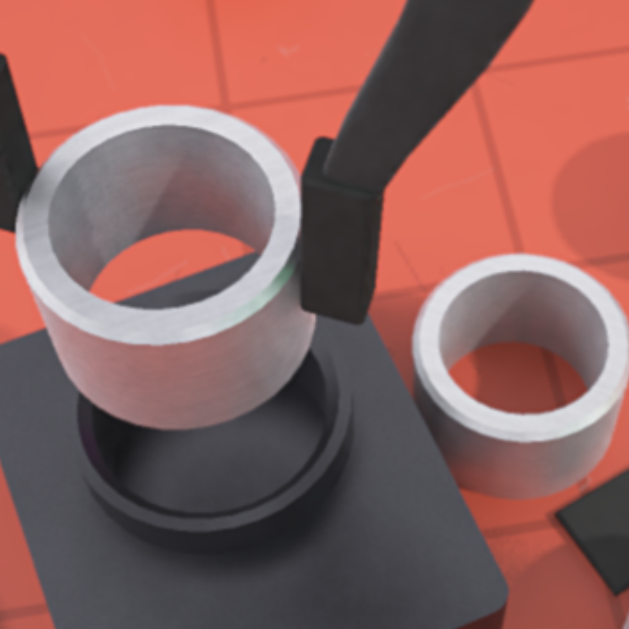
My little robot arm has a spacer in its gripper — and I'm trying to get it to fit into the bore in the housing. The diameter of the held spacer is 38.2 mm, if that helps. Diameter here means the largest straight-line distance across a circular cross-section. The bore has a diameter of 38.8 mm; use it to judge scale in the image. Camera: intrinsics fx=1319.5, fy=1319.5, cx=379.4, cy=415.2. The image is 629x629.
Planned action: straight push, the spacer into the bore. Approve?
Yes. It's lined up and straight, so guide it straight in.
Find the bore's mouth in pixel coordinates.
[208, 399]
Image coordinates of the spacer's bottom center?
[185, 313]
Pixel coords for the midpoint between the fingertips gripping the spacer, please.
[171, 253]
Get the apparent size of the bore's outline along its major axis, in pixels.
239 px
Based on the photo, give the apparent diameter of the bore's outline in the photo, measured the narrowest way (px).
205 px
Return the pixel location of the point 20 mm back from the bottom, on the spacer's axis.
[166, 232]
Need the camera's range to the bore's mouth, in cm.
21.7 cm
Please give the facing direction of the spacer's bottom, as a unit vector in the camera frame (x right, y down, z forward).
[-0.01, 0.46, 0.89]
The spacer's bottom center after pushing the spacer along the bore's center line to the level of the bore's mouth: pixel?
[208, 397]
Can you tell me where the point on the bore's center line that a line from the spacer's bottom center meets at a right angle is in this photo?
[184, 314]
